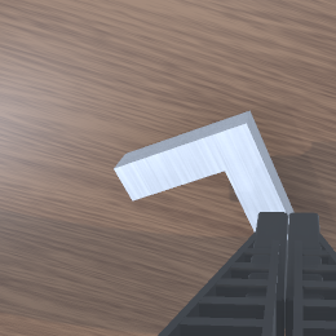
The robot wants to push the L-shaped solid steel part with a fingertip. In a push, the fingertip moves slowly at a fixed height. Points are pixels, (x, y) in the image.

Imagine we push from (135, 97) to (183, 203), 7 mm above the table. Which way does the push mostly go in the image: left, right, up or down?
down

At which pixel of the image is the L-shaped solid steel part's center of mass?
(227, 180)

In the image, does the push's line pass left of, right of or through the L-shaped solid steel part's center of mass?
Left of it

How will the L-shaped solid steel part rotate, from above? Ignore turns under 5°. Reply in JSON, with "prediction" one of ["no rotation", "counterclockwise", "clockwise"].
{"prediction": "counterclockwise"}
